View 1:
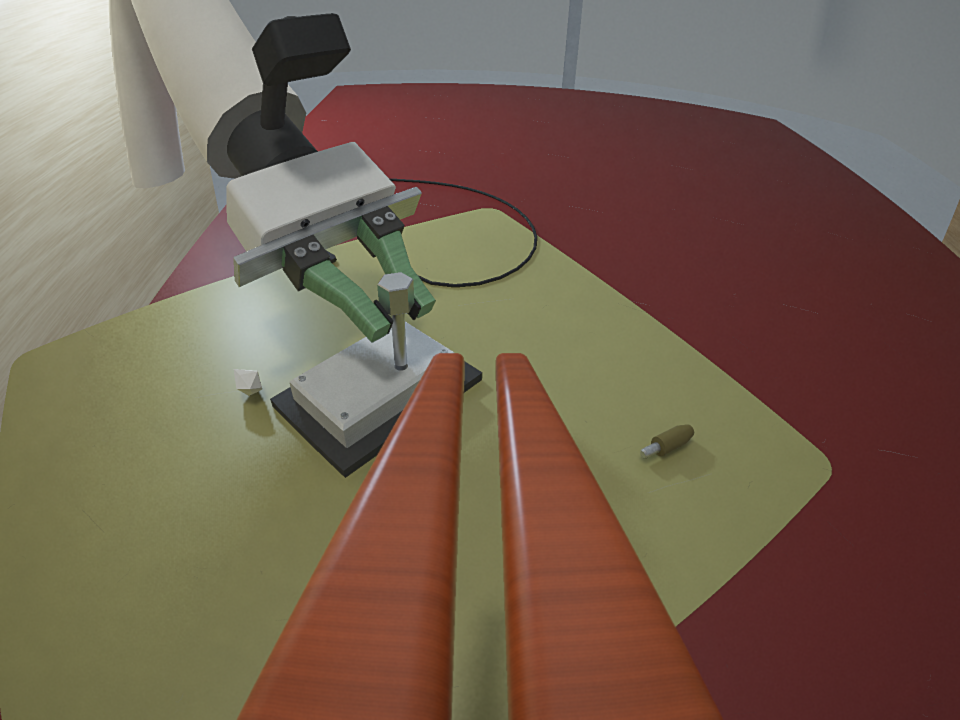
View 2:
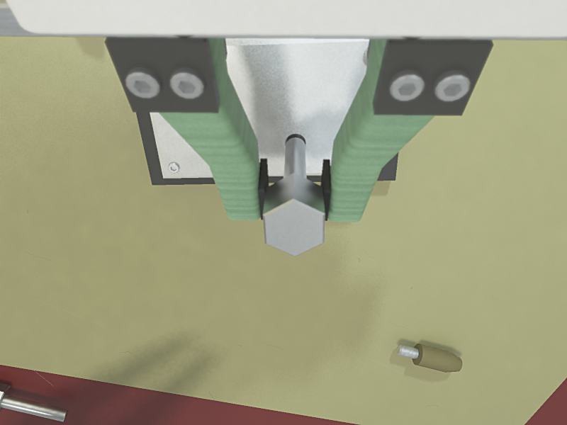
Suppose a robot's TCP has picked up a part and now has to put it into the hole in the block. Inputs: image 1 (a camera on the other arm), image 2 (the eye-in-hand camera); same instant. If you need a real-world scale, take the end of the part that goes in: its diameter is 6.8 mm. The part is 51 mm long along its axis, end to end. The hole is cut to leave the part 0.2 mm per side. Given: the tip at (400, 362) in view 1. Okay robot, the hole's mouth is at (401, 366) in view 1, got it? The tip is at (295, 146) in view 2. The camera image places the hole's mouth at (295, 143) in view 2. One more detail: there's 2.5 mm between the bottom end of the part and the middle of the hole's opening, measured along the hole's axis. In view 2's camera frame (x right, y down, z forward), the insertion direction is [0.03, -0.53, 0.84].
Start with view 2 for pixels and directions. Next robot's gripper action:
It's lined up and straight, so guide it straight in.
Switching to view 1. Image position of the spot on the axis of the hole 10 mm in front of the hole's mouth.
(400, 351)
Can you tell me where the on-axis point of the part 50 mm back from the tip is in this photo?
(395, 281)
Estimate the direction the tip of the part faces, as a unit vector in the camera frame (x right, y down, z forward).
[-0.04, 0.76, 0.65]
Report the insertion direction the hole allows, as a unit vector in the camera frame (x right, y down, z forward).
[-0.04, 0.76, 0.65]
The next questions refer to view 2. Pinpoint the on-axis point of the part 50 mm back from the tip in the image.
(294, 228)
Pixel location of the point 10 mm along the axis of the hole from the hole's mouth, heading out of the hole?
(295, 155)
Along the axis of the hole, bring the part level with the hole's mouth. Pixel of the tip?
(295, 143)
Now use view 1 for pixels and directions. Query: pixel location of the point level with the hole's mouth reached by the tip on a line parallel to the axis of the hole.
(401, 366)
